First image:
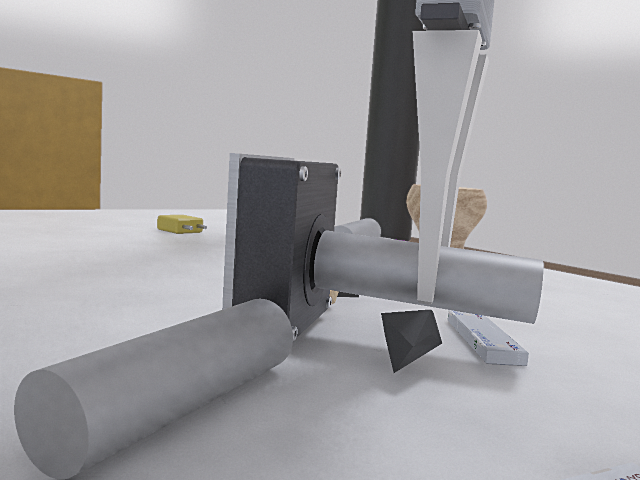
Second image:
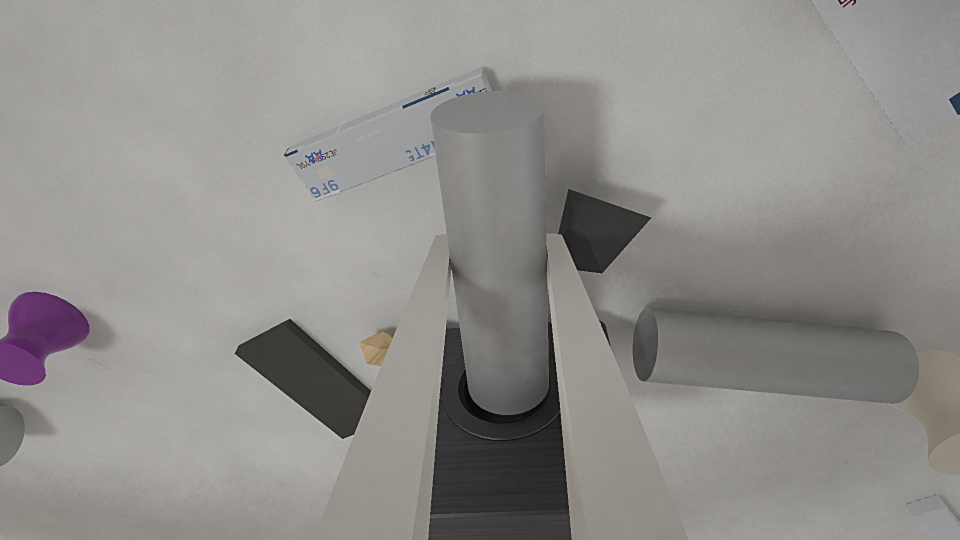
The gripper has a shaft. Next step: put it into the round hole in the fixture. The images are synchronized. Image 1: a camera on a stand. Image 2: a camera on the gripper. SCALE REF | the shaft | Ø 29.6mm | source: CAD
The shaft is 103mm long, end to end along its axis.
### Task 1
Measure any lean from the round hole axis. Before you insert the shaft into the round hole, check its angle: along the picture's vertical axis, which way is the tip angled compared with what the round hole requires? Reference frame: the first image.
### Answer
Up
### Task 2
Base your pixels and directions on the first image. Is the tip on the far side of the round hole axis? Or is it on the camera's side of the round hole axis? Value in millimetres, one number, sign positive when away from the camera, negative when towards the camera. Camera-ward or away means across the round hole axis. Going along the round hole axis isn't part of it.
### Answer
-2.0
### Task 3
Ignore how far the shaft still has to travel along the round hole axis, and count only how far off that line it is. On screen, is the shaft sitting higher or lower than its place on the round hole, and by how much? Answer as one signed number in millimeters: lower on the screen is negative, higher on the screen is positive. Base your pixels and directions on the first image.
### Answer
+0.8 mm
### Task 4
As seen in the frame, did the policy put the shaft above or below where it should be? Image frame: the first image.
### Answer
Above
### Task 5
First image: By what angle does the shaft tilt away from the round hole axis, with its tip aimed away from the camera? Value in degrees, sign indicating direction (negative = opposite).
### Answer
1
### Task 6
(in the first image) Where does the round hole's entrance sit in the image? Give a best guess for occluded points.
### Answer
[318, 260]
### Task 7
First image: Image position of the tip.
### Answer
[322, 259]
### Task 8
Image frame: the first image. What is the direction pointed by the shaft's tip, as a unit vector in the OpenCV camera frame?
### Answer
[-0.95, -0.13, 0.28]
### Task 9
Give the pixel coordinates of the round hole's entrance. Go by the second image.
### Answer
[504, 385]
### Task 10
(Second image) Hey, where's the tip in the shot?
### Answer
[508, 382]
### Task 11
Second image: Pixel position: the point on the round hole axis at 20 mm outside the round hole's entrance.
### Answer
[499, 347]
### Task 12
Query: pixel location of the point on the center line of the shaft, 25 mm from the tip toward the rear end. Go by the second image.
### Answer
[504, 332]
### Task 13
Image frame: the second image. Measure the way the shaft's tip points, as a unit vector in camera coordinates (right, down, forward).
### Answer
[0.08, 0.81, 0.59]
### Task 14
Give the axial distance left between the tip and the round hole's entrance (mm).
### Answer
2.5
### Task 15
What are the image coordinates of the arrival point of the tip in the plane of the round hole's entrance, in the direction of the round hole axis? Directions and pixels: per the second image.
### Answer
[508, 387]
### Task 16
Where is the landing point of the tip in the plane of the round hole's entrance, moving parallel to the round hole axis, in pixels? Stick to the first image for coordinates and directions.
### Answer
[318, 258]
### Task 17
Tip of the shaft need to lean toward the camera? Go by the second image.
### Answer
No
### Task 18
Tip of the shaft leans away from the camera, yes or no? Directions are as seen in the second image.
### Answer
No
